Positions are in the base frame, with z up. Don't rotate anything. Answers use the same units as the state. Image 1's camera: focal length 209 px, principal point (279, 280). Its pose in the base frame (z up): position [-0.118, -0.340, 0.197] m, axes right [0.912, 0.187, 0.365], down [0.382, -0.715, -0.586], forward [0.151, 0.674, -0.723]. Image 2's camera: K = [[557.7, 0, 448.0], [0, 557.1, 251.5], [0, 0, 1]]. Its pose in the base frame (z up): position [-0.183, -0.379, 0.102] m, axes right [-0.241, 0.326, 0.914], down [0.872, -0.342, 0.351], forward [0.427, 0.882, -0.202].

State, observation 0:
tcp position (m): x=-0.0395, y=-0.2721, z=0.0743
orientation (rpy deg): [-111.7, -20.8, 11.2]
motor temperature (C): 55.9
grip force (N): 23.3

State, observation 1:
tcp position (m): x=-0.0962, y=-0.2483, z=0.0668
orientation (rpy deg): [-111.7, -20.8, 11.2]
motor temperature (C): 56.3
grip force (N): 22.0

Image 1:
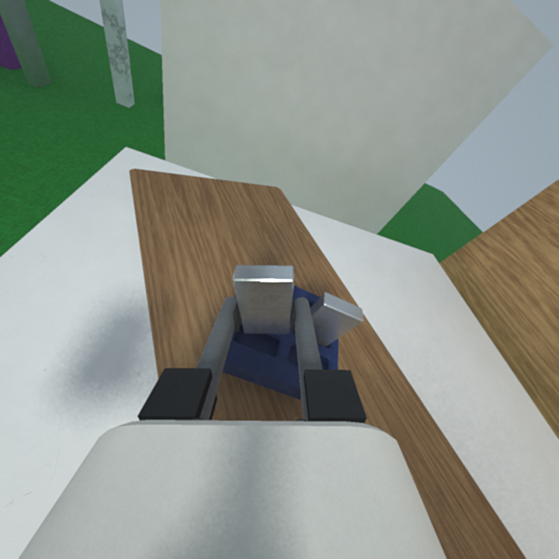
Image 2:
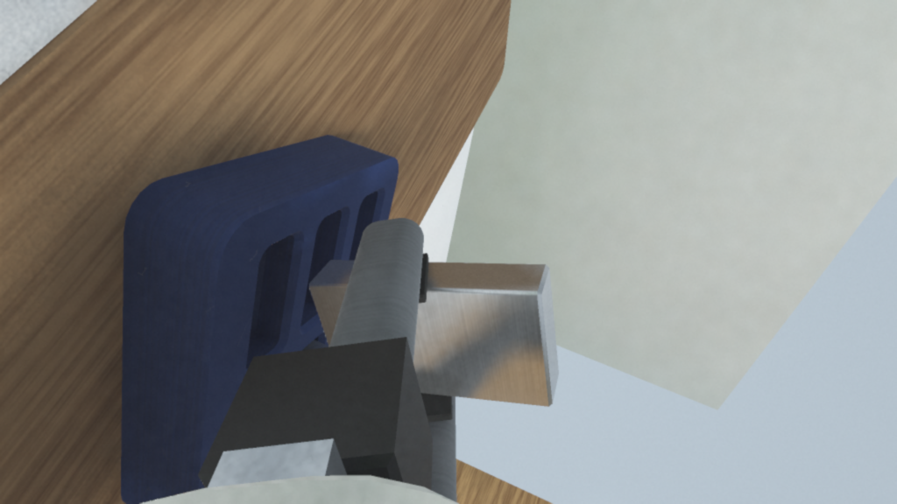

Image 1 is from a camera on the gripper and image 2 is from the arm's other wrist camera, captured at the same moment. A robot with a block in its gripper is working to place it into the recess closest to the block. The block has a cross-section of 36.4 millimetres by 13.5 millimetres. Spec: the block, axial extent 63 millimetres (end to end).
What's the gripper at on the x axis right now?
-0.0962 m
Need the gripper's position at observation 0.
x=-0.0395, y=-0.2721, z=0.0743
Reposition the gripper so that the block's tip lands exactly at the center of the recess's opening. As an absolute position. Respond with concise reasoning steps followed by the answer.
Now at x=-0.0962, y=-0.2483, z=0.0668
Move by x=-0.0012, y=-0.0048, z=-0.0173
x: -0.0962 - 0.0012 = -0.0974
y: -0.2483 - 0.0048 = -0.2531
z: 0.0668 - 0.0173 = 0.0495
So: x=-0.0974, y=-0.2531, z=0.0495
